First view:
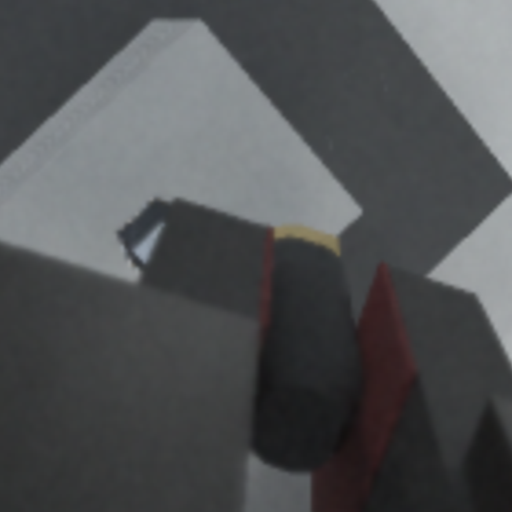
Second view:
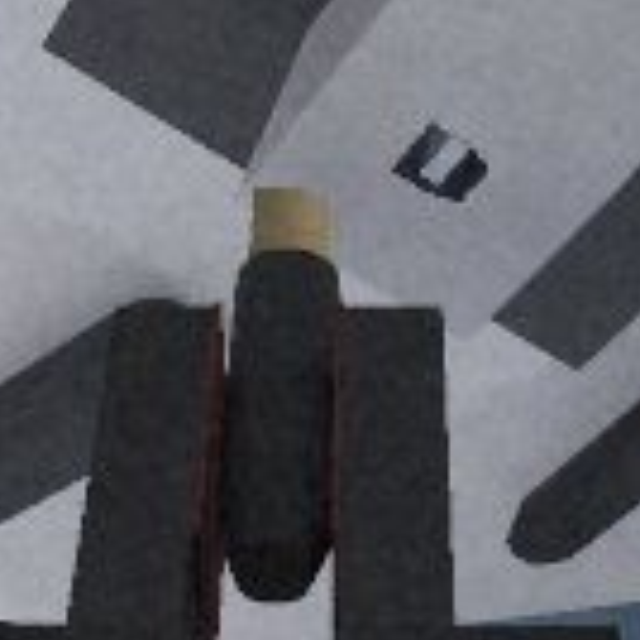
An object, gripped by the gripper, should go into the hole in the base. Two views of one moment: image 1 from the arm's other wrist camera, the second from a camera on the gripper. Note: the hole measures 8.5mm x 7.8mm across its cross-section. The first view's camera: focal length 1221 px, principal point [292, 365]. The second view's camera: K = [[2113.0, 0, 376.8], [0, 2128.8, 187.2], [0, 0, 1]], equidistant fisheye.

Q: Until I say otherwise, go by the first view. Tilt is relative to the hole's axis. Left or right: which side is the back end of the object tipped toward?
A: Left
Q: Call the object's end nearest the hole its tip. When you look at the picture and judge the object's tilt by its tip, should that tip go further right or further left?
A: The tip should go further left.
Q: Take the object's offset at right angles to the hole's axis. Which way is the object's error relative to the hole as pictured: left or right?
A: Right
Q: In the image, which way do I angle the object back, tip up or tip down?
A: Tip down
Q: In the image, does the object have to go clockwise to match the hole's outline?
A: Yes.
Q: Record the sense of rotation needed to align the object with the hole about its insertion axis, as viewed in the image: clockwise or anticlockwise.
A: clockwise
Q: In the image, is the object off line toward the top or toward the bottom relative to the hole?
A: Toward the bottom
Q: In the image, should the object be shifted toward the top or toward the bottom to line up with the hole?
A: Toward the top
